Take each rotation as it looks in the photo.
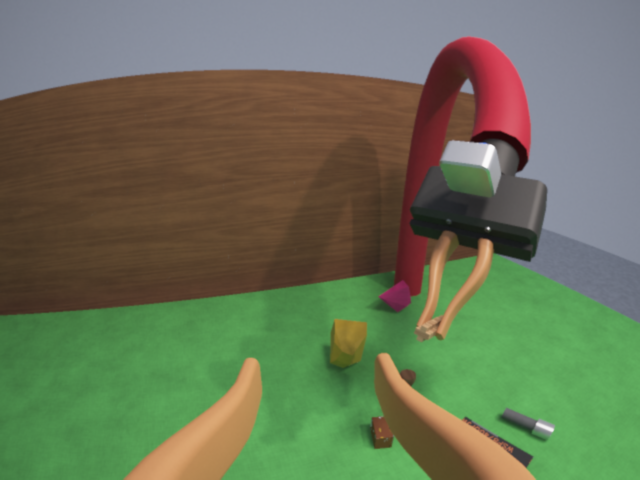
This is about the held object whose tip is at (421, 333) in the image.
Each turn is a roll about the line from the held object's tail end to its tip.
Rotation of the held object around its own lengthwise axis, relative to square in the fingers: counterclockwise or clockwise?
Clockwise

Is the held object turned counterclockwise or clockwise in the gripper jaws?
Clockwise
